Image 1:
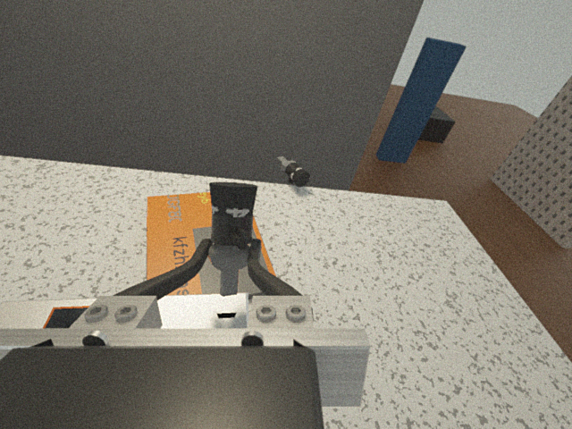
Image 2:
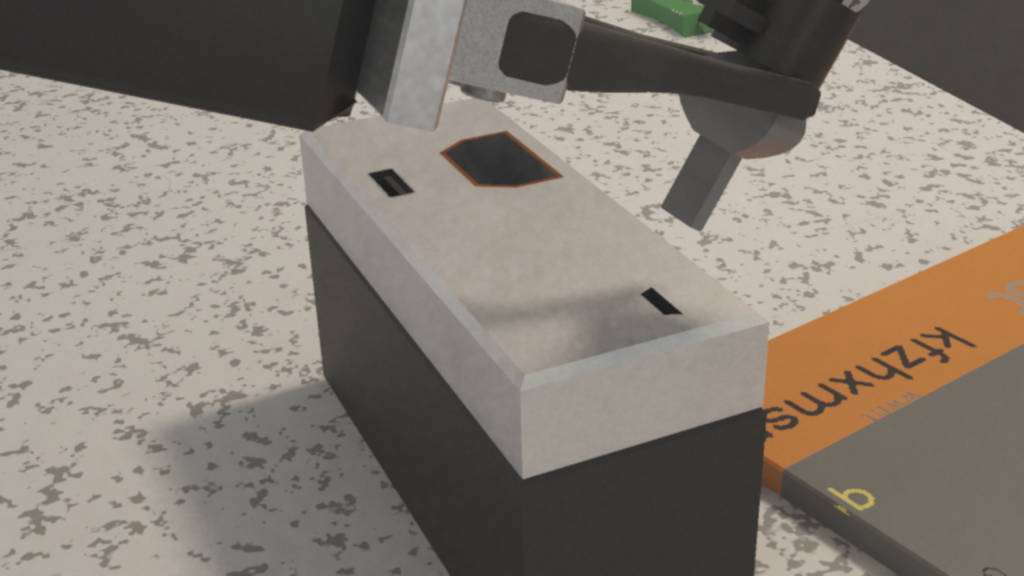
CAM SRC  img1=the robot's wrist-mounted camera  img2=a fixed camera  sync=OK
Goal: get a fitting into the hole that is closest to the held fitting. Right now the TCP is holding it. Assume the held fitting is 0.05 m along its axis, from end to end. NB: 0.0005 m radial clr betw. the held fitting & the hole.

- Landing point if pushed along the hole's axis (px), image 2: (675, 301)
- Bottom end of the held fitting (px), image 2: (678, 218)
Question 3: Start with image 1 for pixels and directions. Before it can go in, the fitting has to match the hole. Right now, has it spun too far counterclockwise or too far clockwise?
counterclockwise
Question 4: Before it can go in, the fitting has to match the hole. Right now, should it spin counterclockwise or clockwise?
clockwise
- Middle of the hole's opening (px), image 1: (226, 315)
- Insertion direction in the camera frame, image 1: [-0.17, 0.74, 0.65]
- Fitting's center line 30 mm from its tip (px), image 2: (778, 37)
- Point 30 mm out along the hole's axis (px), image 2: (665, 121)
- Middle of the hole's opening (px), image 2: (659, 302)
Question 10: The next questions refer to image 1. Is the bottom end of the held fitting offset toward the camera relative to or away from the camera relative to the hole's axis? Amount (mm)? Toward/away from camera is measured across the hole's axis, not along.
Away, 2 mm
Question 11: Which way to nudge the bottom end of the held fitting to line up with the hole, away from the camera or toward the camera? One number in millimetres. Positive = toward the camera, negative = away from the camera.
2
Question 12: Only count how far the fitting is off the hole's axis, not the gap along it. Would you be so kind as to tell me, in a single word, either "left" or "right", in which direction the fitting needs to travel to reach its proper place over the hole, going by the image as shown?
left
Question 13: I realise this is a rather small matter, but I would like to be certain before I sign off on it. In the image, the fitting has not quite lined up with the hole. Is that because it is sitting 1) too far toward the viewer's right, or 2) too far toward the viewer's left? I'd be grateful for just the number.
1
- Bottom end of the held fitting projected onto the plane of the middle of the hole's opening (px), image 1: (228, 310)
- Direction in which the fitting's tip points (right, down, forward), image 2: [-0.45, 0.86, 0.23]
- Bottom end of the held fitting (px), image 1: (229, 294)
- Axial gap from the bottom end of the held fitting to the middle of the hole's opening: 14 mm
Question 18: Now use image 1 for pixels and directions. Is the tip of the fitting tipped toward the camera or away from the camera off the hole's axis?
Toward
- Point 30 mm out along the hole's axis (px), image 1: (228, 278)
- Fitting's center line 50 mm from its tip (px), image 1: (233, 184)
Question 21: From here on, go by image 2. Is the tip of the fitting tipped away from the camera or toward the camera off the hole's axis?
Toward
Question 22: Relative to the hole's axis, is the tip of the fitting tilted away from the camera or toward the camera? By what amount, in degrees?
Toward, 17.2 deg
